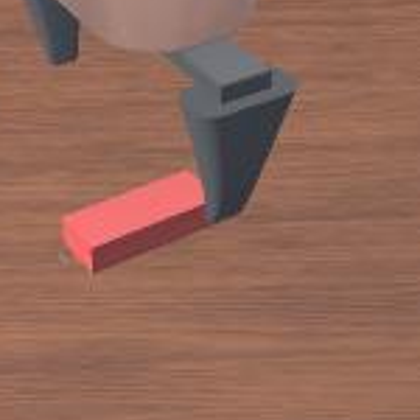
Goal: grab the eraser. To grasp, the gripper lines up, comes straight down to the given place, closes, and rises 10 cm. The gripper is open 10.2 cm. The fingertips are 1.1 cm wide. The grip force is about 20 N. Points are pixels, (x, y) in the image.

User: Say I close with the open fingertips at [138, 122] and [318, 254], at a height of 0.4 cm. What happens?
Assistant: The fingers miss it, and close on air.
